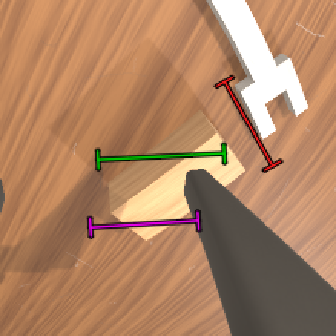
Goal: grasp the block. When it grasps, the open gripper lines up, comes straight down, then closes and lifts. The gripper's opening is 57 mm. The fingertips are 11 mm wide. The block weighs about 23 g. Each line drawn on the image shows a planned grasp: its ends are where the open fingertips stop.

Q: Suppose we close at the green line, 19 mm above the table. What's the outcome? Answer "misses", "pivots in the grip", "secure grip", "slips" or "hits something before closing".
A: hits something before closing
